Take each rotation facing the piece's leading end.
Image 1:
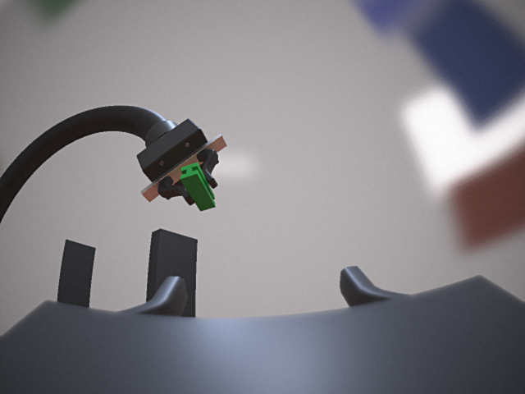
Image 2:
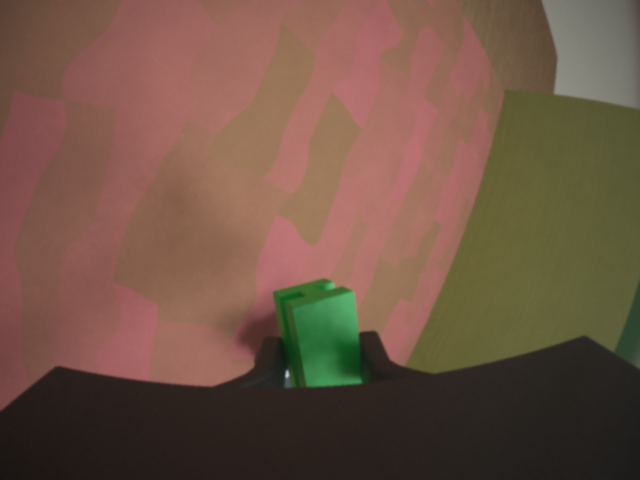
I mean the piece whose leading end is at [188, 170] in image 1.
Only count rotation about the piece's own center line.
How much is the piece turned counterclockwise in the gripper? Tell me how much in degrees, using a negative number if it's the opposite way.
-24
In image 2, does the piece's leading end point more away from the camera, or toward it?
Away
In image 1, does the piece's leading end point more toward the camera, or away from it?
Toward
